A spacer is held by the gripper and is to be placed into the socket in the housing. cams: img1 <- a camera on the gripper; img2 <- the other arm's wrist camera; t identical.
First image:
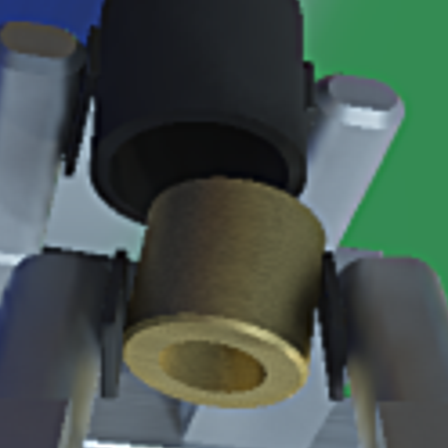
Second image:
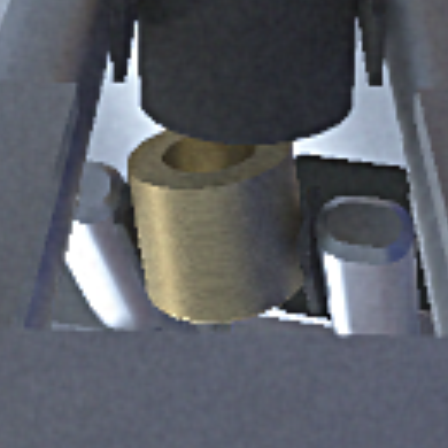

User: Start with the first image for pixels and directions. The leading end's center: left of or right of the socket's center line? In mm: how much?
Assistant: 5.0 mm right

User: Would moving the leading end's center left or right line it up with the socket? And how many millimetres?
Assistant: 5.0 mm left

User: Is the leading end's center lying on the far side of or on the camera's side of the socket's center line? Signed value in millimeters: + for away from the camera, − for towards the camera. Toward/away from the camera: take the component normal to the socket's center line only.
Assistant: -0.4

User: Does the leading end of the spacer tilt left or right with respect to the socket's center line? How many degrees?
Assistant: 8° right
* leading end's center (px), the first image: x=237, y=230
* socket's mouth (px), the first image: x=198, y=176
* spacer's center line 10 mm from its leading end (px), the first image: x=224, y=298
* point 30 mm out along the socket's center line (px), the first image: x=193, y=383
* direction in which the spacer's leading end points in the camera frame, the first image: [0.16, -0.83, 0.54]
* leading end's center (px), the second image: x=209, y=151
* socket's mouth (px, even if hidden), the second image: x=246, y=97
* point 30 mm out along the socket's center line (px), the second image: x=242, y=296
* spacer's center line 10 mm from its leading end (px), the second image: x=219, y=218
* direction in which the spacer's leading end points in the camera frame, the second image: [-0.13, -0.96, -0.25]
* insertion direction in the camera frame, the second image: [0.02, -0.96, -0.29]
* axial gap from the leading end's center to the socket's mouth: 8.6 mm
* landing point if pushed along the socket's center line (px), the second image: x=210, y=92
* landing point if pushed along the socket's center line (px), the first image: x=237, y=175
